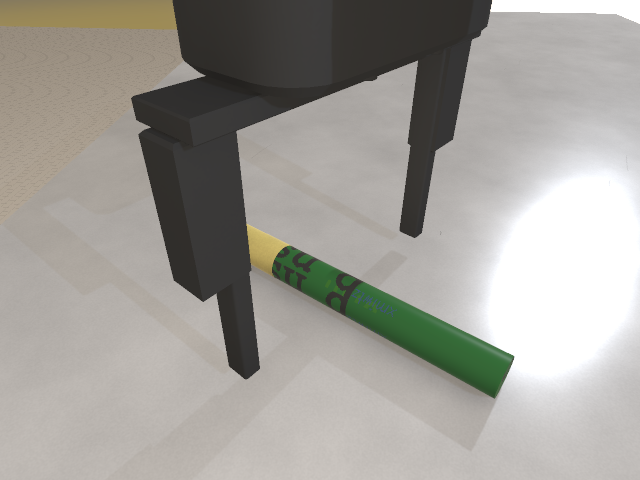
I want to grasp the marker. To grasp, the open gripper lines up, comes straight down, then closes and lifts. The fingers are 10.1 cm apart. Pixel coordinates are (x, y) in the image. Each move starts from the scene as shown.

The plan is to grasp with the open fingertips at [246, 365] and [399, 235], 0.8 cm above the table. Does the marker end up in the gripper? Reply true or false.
true

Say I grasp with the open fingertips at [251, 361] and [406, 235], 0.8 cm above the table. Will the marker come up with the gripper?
Yes

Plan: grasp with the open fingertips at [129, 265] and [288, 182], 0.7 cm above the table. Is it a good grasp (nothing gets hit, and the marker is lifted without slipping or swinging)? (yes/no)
no

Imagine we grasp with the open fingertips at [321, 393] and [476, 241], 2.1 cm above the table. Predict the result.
The fingers miss it, and close on air.

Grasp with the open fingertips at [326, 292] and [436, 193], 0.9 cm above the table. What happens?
A finger hits the marker on the way in.

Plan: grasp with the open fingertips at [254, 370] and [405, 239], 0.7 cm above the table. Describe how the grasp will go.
It's held firmly, and lifts cleanly.

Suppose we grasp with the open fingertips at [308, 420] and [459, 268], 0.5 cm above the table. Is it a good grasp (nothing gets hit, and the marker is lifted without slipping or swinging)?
Yes
